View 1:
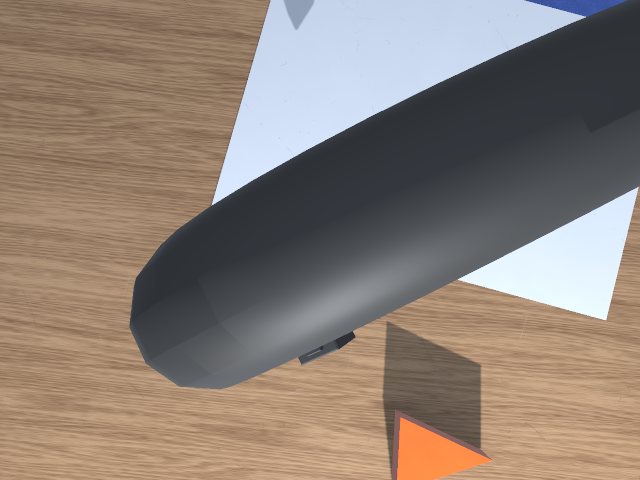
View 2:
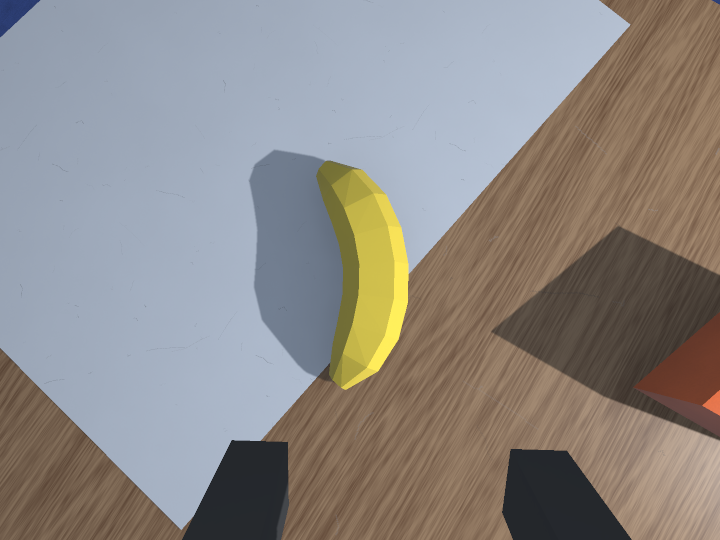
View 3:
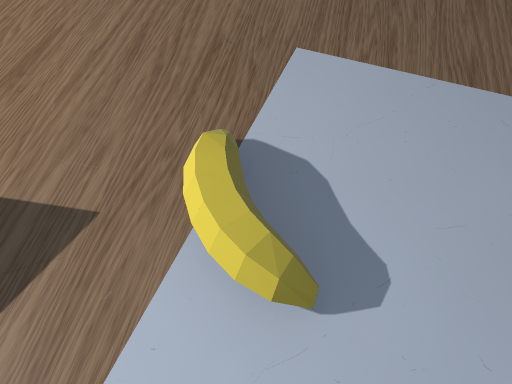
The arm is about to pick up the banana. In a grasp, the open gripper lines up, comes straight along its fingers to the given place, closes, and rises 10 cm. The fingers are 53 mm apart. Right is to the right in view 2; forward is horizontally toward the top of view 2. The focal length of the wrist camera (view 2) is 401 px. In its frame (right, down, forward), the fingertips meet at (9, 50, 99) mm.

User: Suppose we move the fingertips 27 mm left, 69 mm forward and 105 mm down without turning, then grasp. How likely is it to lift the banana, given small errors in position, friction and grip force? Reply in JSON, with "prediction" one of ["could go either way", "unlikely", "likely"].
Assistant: {"prediction": "unlikely"}

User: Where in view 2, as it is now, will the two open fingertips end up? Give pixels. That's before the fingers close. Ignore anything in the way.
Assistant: (276, 256) and (377, 259)
